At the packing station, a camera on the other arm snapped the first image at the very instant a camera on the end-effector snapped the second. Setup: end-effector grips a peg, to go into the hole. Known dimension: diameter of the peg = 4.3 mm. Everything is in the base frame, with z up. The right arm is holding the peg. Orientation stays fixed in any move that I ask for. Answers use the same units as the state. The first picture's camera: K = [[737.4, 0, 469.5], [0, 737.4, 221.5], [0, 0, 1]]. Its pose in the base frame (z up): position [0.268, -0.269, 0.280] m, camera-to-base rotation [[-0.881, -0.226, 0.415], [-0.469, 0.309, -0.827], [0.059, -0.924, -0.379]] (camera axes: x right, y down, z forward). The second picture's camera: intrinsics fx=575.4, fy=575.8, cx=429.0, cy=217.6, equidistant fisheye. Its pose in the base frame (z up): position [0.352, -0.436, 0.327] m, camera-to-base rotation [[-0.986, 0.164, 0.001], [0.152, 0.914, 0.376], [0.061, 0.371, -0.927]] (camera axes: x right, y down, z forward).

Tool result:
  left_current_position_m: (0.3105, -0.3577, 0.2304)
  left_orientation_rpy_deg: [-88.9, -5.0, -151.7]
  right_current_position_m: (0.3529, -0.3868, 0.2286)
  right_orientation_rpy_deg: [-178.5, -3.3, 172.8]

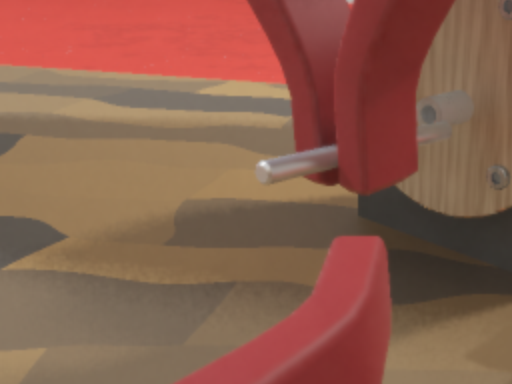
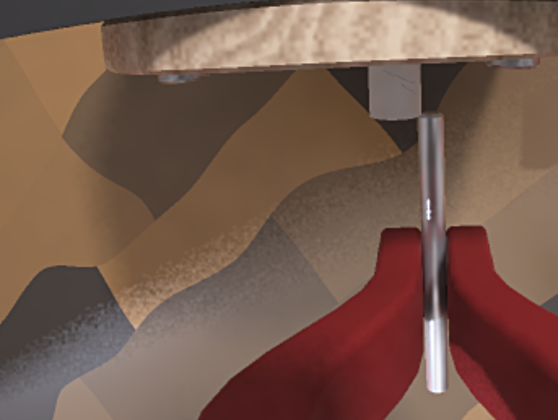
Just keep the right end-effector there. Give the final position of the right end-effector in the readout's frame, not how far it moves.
(0.3529, -0.3868, 0.2286)
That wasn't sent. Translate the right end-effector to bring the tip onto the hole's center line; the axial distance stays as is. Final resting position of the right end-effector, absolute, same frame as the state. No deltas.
(0.3585, -0.3876, 0.2311)
